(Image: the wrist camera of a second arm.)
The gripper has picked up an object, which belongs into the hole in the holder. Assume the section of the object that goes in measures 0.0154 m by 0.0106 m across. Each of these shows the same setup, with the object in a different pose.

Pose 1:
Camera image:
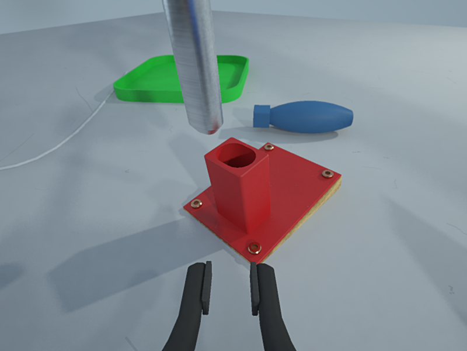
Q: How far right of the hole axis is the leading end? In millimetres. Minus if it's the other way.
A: -10
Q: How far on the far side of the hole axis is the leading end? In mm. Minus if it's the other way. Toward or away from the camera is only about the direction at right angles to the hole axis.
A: 11
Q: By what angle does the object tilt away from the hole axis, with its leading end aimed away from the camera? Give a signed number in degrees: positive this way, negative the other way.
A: 3
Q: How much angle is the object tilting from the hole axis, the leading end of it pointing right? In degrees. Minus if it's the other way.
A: -3
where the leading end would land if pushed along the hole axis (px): (210, 143)
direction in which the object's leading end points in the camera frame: [0.07, 0.70, 0.71]

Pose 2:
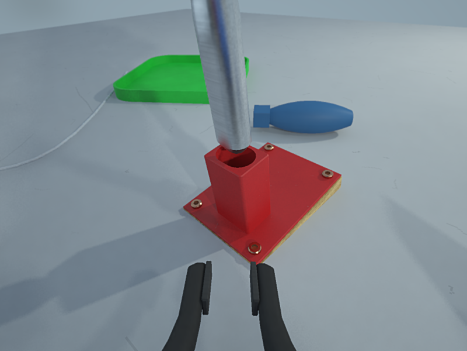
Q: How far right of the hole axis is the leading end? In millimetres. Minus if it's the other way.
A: 0
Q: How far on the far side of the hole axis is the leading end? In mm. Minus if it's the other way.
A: 0
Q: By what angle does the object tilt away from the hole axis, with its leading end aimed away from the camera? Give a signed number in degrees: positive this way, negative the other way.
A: 0
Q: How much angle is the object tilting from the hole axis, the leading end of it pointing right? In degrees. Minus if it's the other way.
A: 0
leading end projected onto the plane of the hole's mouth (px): (236, 154)
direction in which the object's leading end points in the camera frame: [0.12, 0.73, 0.67]

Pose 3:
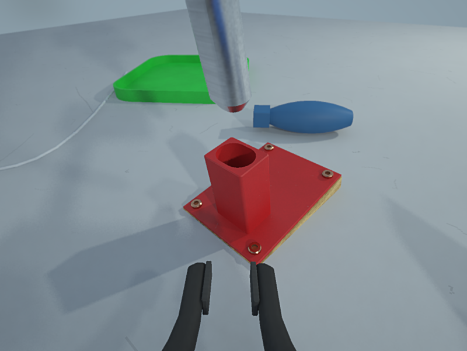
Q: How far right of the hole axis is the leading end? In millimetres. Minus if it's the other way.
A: 1
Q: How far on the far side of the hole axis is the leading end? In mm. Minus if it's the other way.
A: -5
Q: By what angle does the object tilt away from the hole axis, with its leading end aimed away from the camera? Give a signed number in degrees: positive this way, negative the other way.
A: 3
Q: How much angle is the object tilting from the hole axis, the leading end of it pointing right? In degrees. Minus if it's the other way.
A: 3
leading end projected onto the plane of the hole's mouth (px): (239, 162)
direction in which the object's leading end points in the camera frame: [0.17, 0.69, 0.70]

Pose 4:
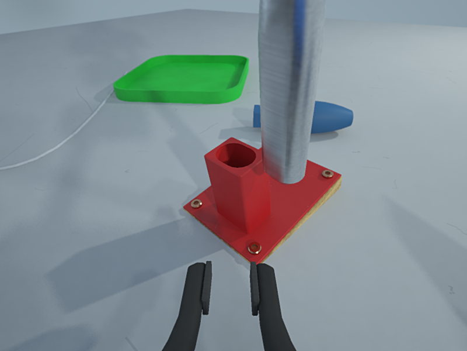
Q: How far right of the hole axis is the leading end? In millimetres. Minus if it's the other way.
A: 17
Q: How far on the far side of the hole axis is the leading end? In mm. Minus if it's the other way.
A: -17
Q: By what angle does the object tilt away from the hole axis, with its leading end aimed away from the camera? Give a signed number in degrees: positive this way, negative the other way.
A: 5
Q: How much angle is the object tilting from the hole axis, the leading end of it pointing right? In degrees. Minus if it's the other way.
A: -1
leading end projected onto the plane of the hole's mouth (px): (282, 180)
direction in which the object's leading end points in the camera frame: [0.11, 0.66, 0.74]

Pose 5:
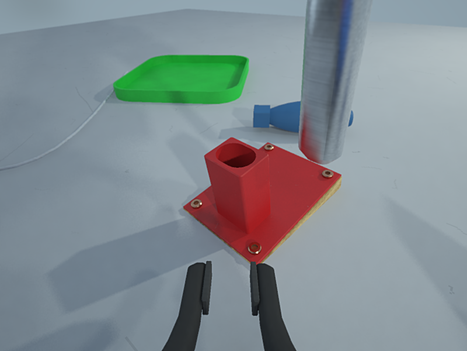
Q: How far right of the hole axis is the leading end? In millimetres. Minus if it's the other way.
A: 32
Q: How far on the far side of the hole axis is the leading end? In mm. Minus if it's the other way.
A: -9
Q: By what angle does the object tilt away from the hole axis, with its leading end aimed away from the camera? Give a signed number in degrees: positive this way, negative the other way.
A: 0
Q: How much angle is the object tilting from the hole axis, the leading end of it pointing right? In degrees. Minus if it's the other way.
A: 0
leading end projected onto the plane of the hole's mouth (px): (317, 167)
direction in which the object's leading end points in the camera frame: [0.12, 0.73, 0.67]

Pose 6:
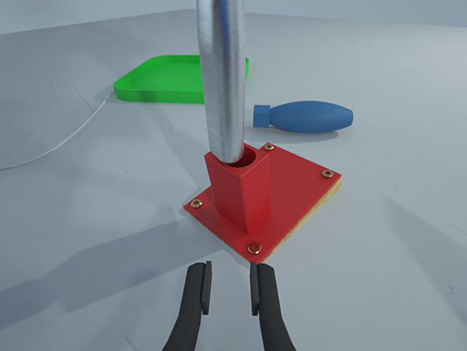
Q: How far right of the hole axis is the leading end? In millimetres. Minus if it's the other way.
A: -4
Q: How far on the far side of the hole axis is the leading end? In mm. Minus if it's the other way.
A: -2
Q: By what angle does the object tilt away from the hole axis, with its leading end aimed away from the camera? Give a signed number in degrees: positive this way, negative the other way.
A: 6
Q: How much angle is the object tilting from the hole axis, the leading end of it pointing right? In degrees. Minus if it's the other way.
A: -6
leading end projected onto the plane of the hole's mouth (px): (226, 158)
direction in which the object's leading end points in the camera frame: [0.01, 0.66, 0.75]

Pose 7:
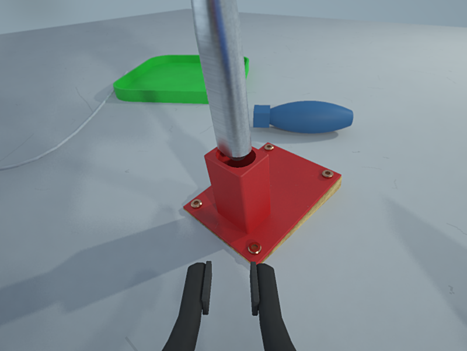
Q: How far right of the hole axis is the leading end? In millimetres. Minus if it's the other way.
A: 0
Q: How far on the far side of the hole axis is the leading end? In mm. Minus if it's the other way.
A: 0
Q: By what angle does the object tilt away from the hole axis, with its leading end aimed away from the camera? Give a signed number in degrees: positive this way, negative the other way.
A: 0
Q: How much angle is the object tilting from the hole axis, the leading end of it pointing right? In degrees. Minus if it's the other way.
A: 0
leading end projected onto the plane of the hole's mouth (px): (235, 154)
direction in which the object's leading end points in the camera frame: [0.12, 0.73, 0.67]

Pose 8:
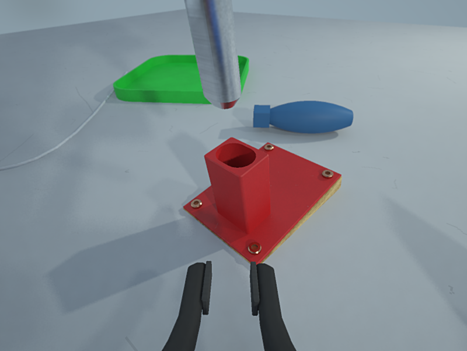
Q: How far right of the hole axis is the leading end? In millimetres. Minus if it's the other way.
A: -2
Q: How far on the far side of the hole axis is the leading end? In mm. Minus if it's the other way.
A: 5
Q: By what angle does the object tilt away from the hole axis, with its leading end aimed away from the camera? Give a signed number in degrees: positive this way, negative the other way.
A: 0
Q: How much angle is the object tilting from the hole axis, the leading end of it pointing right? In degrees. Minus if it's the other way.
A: 0
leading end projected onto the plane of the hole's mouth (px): (230, 148)
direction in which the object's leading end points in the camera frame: [0.12, 0.73, 0.67]
